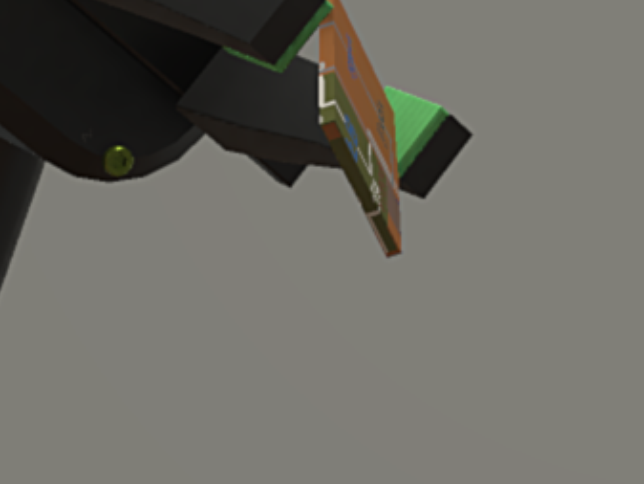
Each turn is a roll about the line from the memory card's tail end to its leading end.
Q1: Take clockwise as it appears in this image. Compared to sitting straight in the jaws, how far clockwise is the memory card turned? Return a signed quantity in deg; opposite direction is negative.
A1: 19
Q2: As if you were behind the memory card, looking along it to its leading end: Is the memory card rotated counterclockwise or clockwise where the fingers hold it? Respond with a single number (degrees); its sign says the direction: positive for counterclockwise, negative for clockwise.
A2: 19
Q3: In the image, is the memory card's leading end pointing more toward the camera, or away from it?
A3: Toward
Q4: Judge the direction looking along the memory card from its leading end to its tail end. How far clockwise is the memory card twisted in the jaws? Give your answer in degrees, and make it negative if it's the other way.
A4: 19
